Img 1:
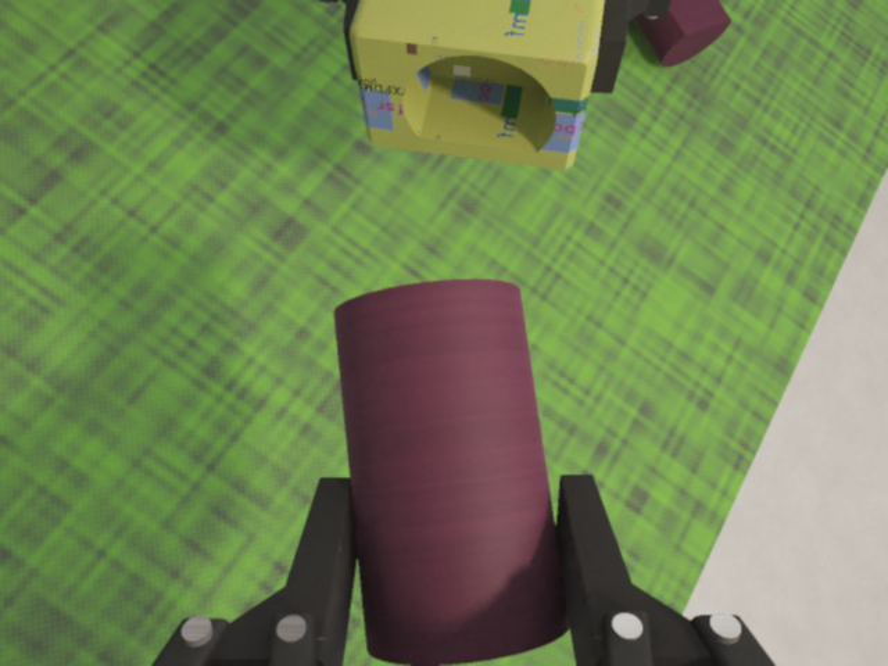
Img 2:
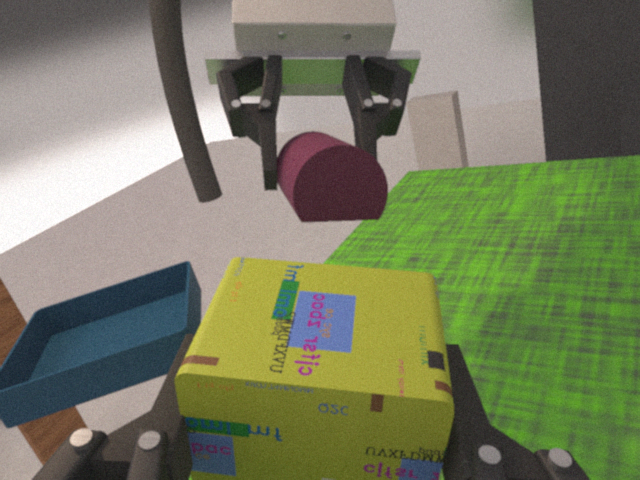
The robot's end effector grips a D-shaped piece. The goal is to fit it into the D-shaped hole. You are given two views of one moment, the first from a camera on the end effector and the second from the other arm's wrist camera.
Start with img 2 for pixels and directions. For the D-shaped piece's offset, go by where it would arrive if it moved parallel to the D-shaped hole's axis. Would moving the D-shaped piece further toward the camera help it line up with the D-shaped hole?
No
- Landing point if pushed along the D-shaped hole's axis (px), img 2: (324,289)
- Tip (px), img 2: (341,194)
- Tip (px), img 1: (427,303)
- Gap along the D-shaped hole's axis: 66.1 mm
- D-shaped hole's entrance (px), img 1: (478,115)
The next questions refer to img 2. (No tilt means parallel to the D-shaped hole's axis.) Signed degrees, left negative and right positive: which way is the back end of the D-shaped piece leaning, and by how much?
-15°
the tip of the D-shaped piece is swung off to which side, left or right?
right
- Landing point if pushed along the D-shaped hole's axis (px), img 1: (476,77)
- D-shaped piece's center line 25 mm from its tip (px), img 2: (328,183)
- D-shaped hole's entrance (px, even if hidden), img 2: (320,323)
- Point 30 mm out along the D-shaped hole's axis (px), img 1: (459,205)
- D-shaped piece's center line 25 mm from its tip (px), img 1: (441,418)
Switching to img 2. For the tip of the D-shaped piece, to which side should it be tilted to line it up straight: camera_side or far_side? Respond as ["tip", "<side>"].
["tip", "far_side"]
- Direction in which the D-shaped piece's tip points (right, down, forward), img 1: [-0.12, -0.98, 0.18]
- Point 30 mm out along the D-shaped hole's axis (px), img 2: (329,270)
